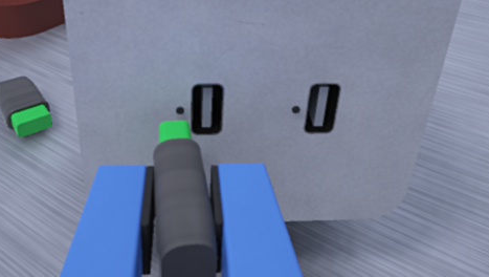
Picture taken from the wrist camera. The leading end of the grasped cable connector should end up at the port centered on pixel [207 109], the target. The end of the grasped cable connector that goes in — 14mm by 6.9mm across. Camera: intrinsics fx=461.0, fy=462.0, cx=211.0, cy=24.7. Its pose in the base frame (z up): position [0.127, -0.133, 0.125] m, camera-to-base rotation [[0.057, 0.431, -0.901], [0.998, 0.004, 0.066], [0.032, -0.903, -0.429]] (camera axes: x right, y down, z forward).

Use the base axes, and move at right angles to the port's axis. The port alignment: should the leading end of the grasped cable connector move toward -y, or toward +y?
+y

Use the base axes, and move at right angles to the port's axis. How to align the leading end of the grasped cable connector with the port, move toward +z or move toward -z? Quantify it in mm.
6.8 mm +z

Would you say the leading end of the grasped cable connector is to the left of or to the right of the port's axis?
Left

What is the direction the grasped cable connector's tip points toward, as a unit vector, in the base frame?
[-1.00, -0.09, 0.00]

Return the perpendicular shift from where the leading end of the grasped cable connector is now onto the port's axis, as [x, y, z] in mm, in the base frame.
[0.0, 7.7, 6.8]

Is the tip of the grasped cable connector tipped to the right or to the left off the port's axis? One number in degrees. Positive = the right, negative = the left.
-5

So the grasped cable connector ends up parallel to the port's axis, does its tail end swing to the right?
No

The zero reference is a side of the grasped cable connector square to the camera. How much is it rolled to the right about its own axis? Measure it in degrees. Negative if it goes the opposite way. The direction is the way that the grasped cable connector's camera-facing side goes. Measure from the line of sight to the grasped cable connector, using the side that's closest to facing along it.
5

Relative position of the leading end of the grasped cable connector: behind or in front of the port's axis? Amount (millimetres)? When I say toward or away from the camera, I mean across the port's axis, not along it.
6.6 mm behind

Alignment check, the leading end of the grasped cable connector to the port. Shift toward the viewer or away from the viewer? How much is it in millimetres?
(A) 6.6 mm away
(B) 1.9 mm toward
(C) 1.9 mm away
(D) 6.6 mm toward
D
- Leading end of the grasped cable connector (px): [174, 144]
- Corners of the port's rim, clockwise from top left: [192, 84], [223, 84], [221, 133], [191, 134]
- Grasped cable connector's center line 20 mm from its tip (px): [181, 212]
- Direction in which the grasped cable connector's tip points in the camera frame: [-0.14, -0.43, 0.89]
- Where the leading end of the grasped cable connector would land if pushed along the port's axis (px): [174, 133]
